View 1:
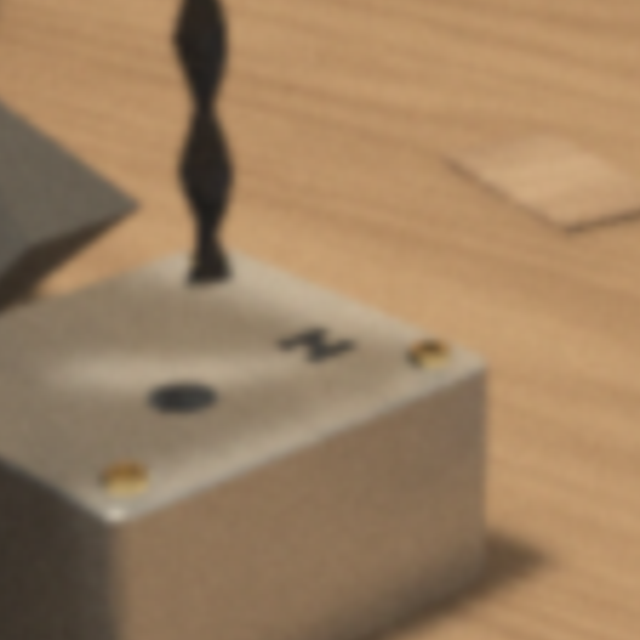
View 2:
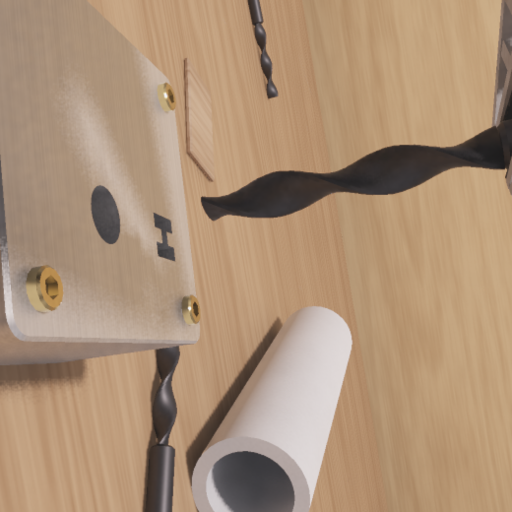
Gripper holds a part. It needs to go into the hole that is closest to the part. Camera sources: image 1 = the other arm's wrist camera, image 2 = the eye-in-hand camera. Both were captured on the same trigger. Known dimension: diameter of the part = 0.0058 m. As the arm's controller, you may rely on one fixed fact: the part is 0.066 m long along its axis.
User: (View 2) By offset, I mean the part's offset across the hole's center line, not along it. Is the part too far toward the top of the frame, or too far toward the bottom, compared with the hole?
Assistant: Too far toward the bottom
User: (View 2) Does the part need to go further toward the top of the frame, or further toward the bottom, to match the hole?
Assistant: Further toward the top
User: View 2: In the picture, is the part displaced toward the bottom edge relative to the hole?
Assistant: Yes
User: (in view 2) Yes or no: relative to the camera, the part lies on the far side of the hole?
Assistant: Yes
